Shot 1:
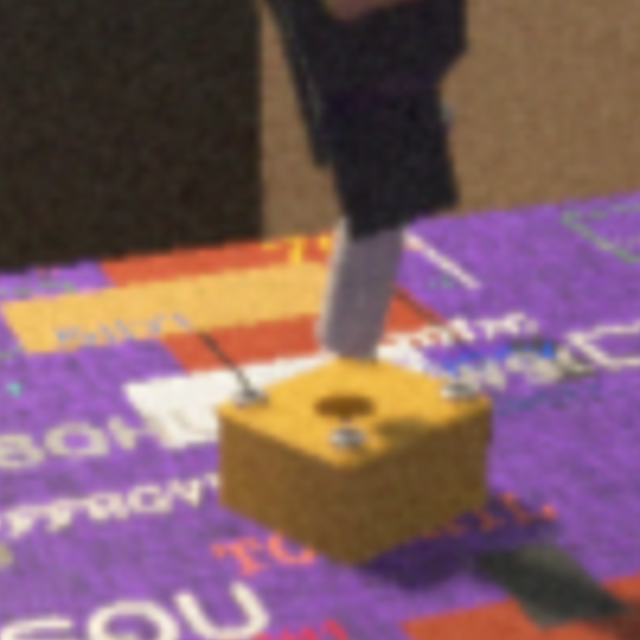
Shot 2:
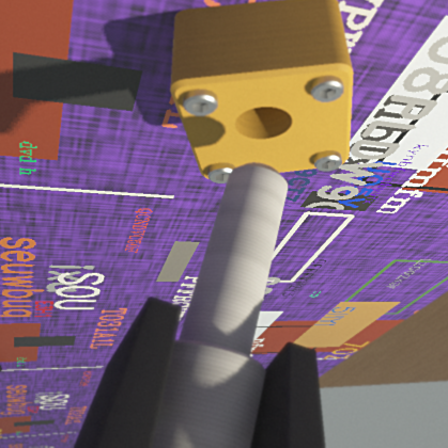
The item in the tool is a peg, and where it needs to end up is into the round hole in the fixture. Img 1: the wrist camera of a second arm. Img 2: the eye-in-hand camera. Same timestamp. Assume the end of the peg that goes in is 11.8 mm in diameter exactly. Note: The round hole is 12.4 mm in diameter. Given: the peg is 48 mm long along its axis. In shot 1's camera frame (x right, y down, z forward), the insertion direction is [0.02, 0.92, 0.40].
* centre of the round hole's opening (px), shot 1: x=345, y=407
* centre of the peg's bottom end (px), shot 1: x=346, y=346
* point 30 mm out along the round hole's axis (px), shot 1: x=345, y=249
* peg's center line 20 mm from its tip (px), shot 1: x=367, y=251
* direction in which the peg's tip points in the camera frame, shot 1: [-0.14, 0.79, 0.59]
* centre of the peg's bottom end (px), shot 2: x=260, y=173
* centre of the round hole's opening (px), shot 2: x=263, y=123
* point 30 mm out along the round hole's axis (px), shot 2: x=273, y=260
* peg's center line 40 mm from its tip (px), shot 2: x=200, y=400
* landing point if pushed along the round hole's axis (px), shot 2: x=257, y=121
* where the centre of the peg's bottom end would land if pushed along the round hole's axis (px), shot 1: x=346, y=410
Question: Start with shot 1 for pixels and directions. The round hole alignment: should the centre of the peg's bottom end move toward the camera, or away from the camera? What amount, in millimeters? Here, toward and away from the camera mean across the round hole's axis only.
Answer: away, 1.6 mm
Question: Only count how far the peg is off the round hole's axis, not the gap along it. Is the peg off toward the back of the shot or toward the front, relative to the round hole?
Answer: Toward the front
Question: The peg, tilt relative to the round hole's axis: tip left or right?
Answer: left
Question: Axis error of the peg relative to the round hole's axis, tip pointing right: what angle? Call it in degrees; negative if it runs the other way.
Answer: -10
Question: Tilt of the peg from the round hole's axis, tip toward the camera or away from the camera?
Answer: away
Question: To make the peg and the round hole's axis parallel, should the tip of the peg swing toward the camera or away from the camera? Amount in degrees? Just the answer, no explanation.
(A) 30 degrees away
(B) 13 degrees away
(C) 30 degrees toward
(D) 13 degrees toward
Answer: D
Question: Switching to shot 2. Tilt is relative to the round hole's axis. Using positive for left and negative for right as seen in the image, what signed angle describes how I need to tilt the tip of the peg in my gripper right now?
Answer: 16°
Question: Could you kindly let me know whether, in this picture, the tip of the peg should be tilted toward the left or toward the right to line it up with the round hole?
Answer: The tip should be tilted toward the left.
